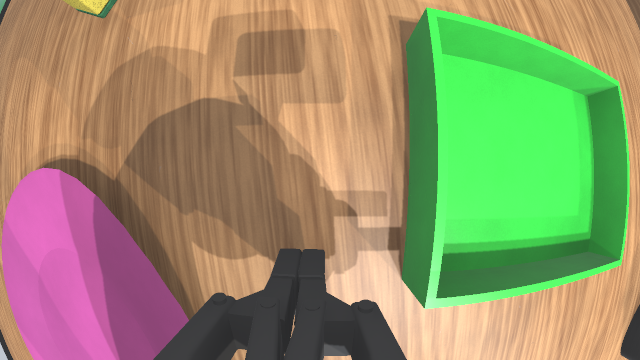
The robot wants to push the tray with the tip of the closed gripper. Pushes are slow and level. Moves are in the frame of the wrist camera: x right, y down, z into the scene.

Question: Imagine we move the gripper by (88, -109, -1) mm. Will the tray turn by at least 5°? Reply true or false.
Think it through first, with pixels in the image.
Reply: The push goes from (302, 267) to (476, 42).
In the image, it goes mostly up.
The center of mass is at (540, 164).
The push's line passes left of the center of mass.
Pushing up, left of the center of mass, turns it clockwise.
Answer: true

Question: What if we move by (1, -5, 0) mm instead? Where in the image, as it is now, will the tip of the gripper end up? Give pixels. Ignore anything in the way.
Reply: (305, 255)

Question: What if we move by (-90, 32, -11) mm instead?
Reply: (128, 316)
